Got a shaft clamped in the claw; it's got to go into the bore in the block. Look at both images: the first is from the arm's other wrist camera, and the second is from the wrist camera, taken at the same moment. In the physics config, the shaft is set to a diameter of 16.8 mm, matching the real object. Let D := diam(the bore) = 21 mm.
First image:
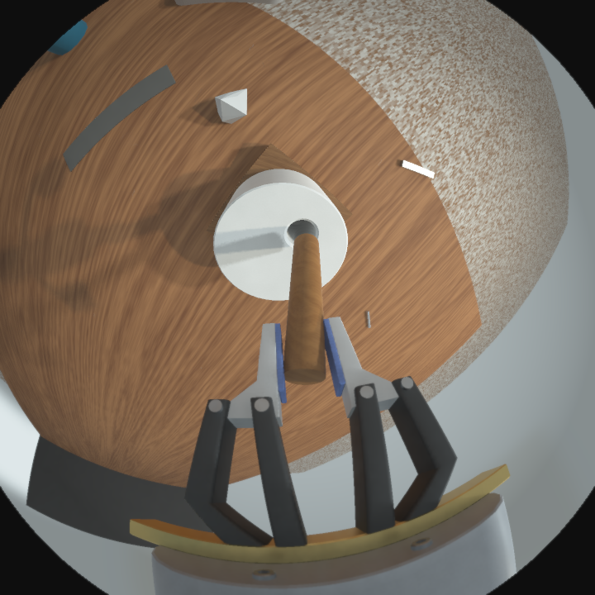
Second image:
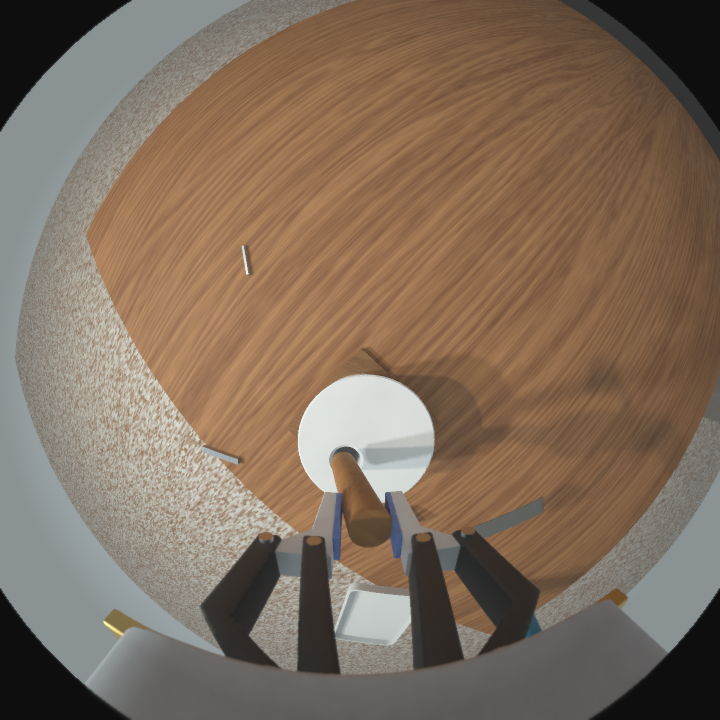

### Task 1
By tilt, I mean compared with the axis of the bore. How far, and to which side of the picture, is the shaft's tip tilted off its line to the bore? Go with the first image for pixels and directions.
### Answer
9° to the right

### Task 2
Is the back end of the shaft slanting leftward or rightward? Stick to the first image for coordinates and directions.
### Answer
It slants leftward.

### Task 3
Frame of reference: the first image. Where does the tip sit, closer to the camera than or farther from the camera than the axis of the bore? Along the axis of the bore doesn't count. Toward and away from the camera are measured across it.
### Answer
Farther

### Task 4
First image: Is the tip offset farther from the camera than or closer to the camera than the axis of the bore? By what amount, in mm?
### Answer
2.3 mm farther

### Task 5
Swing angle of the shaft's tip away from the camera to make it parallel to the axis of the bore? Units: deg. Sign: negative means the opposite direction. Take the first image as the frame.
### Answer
2

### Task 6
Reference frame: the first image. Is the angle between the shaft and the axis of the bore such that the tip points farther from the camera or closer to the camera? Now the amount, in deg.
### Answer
2 deg closer

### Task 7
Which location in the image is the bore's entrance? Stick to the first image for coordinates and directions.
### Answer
(301, 234)

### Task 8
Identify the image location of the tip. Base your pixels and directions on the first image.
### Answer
(306, 244)

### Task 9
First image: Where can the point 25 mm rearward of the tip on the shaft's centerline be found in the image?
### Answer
(306, 267)

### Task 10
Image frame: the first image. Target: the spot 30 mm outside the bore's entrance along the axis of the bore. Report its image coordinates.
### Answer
(307, 256)

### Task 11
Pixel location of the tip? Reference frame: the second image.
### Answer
(343, 463)

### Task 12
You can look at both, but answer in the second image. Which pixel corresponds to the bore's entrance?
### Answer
(346, 460)

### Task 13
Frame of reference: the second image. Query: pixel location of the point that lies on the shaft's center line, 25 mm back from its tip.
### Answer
(347, 474)

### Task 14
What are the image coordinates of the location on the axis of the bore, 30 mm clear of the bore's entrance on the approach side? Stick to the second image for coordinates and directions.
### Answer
(345, 476)

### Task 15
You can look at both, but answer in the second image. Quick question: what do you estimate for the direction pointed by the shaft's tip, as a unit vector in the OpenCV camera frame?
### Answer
[-0.17, 0.11, 0.98]

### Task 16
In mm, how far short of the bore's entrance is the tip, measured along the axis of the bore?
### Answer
11.2 mm

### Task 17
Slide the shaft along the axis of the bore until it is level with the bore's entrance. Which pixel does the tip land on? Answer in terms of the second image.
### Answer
(343, 458)

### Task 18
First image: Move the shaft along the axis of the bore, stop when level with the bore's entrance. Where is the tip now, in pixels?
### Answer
(304, 236)
